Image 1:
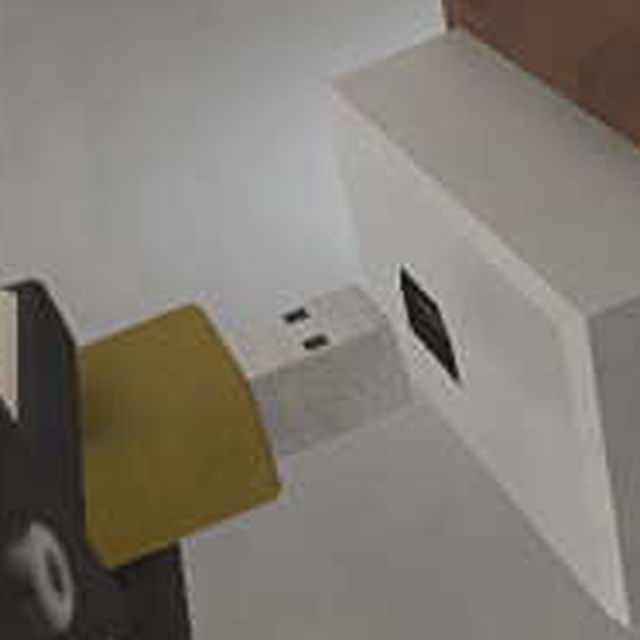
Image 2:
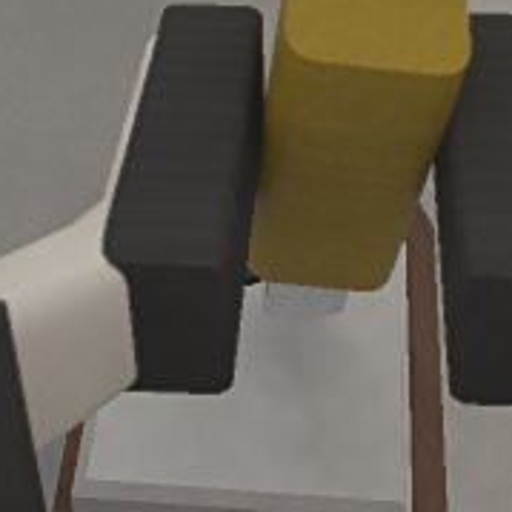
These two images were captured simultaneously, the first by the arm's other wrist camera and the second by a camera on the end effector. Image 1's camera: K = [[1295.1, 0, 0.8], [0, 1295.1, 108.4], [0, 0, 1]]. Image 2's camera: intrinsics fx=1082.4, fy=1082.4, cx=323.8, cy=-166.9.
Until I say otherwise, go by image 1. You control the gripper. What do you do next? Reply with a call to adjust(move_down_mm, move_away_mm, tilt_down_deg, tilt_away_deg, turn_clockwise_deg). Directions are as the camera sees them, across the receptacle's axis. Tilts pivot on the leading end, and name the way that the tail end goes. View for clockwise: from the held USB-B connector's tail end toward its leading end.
adjust(0.3, 8.5, 0, 1, -1)
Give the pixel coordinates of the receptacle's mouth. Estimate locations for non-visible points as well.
(426, 322)
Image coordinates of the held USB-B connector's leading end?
(381, 337)
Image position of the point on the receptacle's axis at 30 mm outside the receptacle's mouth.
(96, 460)
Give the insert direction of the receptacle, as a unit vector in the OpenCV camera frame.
[0.93, -0.37, 0.04]
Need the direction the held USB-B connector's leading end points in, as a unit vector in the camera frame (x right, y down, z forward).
[0.93, -0.36, 0.05]
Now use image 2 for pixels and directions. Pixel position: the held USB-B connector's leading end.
(304, 279)
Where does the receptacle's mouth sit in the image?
(243, 244)
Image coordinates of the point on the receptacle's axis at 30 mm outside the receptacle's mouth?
(266, 69)
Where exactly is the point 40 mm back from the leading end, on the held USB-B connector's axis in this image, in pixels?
(371, 16)
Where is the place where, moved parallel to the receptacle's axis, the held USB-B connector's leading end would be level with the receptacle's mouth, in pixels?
(298, 308)
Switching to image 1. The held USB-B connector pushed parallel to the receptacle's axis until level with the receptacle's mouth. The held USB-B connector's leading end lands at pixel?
(453, 307)
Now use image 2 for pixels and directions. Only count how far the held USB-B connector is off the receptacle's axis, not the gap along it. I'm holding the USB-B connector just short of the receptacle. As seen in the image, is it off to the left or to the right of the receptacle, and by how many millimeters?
To the right, 6.5 mm
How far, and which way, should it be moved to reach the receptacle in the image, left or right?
6.5 mm left
